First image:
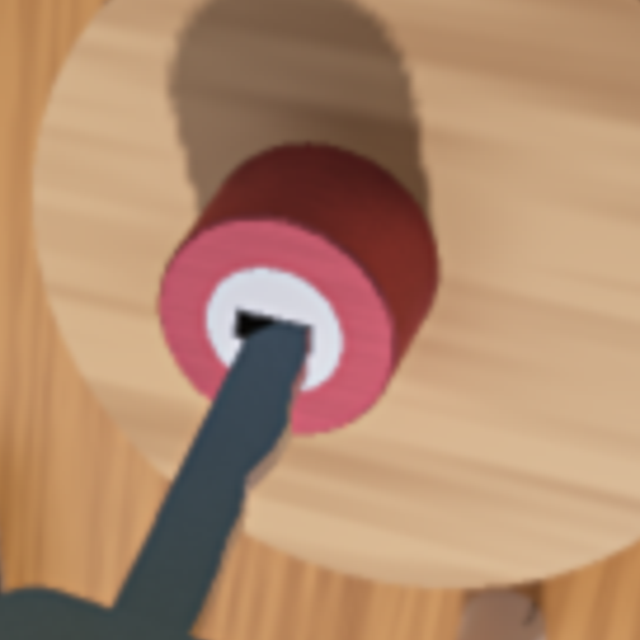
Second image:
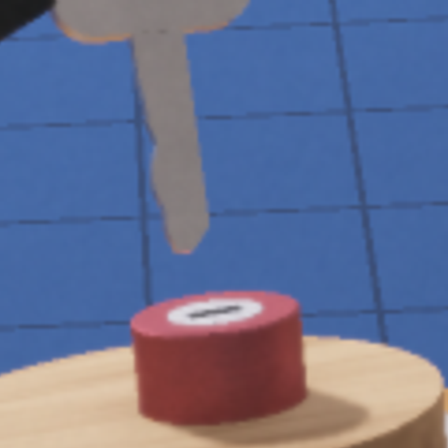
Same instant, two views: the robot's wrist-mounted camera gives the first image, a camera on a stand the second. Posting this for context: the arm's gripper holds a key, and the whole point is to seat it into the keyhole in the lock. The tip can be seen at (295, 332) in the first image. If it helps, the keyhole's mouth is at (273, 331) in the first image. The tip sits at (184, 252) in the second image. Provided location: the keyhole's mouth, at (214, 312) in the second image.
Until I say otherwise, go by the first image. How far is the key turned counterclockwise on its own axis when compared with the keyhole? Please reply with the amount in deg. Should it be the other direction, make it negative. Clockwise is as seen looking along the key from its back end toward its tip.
-1.4
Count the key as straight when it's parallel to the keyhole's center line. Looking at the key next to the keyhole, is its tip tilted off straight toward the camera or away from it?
Its tip is tilted off toward the camera.
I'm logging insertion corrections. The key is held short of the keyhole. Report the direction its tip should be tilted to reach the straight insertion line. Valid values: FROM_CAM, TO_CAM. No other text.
FROM_CAM
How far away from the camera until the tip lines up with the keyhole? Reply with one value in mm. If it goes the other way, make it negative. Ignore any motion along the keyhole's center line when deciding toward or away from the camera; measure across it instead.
10.3
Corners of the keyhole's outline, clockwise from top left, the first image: (235, 307), (314, 325), (311, 356), (233, 337)
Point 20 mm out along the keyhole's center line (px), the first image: (191, 461)
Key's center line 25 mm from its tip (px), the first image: (174, 581)
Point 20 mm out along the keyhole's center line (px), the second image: (201, 168)
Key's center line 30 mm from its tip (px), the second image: (155, 31)
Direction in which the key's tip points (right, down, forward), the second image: [0.13, 0.99, -0.02]
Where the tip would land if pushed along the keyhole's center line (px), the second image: (192, 332)
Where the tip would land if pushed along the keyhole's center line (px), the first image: (339, 261)
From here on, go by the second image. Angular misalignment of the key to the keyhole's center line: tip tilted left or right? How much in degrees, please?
Right, 2.2 degrees
